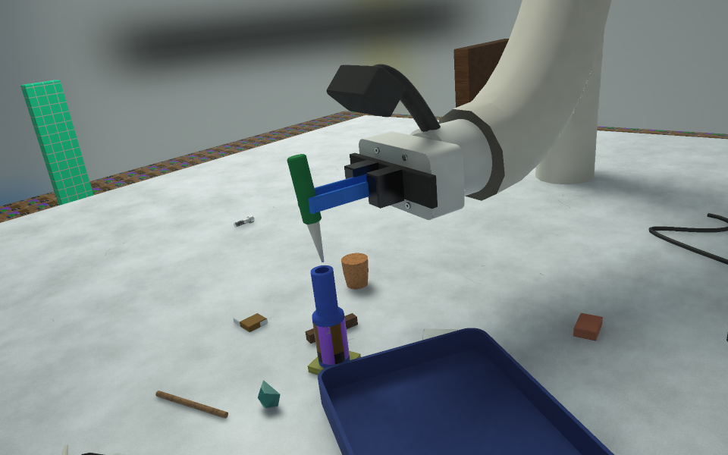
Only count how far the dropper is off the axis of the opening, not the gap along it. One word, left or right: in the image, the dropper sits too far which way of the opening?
right
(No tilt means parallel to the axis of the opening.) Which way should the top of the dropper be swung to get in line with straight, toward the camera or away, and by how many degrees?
Toward the camera, 5°
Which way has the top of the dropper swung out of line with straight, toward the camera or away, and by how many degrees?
Away from the camera, 5°
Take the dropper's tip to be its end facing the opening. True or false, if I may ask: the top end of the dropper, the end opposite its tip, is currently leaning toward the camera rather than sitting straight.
False
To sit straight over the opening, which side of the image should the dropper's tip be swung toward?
Left
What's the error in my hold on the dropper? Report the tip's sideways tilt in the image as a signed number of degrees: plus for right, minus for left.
6°
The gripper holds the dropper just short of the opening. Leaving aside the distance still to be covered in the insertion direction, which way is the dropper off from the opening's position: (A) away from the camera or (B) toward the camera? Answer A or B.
A
